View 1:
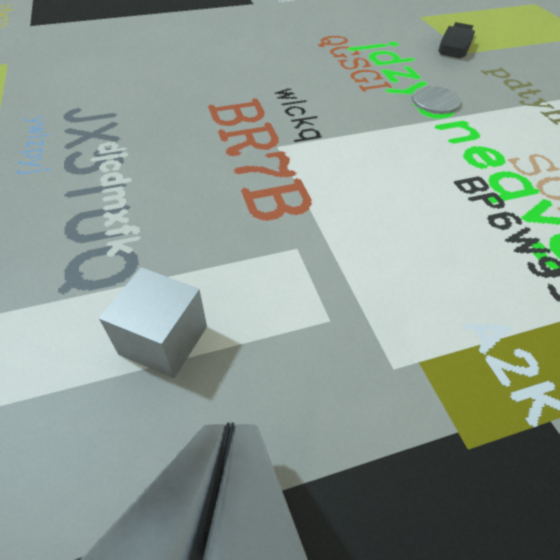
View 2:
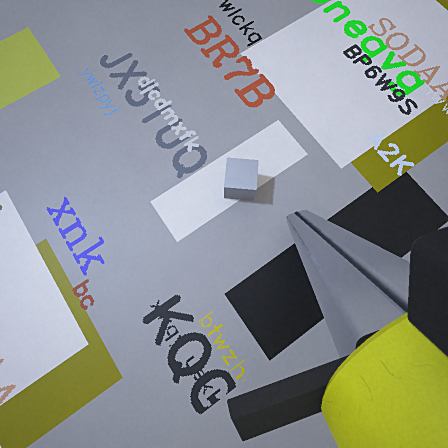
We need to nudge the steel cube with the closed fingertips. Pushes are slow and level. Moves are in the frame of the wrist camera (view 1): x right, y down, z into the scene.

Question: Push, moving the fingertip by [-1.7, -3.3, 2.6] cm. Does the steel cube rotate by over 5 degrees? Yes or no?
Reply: Yes

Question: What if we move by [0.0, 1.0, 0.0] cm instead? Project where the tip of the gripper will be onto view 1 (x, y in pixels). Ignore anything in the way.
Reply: [230, 470]

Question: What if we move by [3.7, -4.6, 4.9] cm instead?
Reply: [347, 256]
